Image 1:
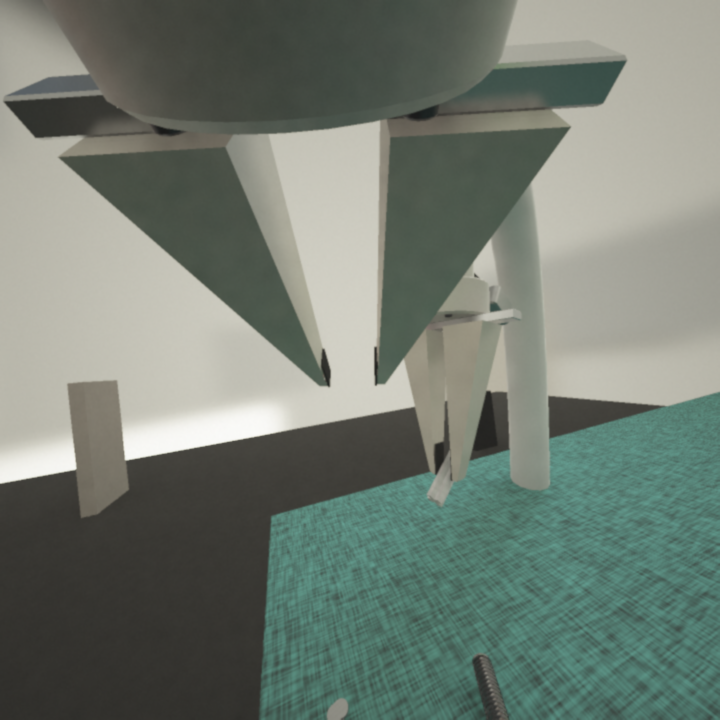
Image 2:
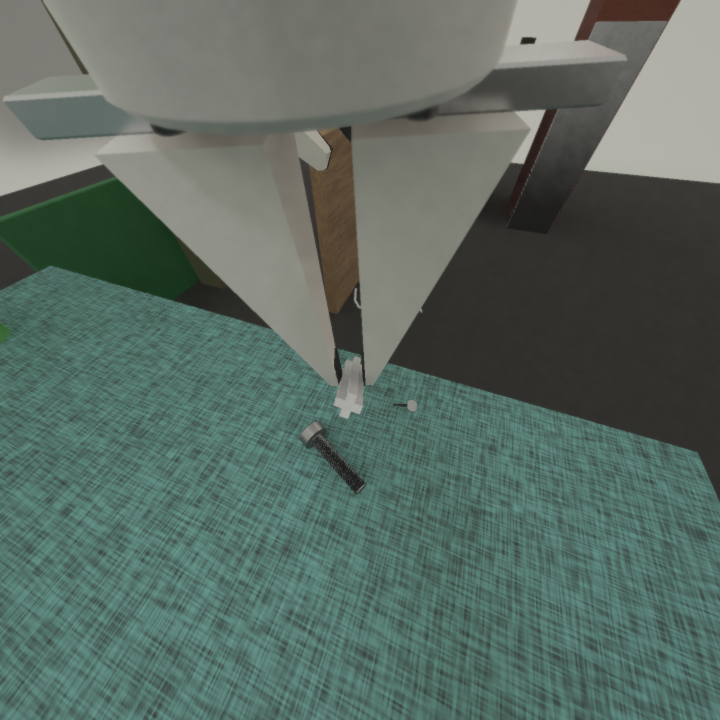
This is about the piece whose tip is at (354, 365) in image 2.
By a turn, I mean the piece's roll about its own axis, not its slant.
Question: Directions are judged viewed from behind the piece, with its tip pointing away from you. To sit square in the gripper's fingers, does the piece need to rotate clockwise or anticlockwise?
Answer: Anticlockwise

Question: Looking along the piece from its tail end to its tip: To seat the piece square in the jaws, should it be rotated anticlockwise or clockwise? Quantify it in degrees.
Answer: Anticlockwise, 22 degrees

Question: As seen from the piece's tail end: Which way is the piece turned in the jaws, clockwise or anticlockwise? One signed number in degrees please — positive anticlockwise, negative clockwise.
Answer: -22

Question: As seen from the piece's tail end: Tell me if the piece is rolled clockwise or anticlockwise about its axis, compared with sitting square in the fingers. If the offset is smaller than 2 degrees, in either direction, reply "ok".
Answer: Clockwise

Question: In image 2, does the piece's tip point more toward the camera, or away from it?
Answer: Away
